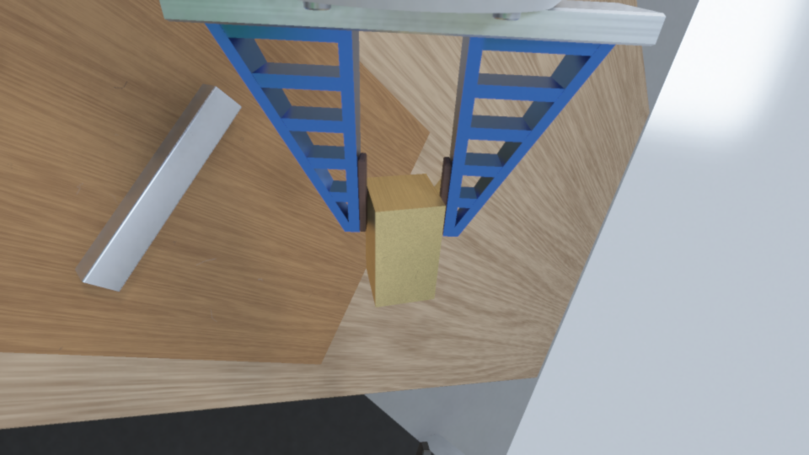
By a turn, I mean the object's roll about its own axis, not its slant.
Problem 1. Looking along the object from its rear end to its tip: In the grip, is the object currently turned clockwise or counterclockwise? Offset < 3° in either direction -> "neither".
Counterclockwise

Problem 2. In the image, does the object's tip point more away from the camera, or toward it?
Away

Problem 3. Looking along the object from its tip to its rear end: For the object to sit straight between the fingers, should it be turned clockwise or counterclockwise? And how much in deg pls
Counterclockwise, 15°

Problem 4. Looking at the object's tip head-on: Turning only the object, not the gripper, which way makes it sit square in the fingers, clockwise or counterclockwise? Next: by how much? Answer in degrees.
Counterclockwise, 15°
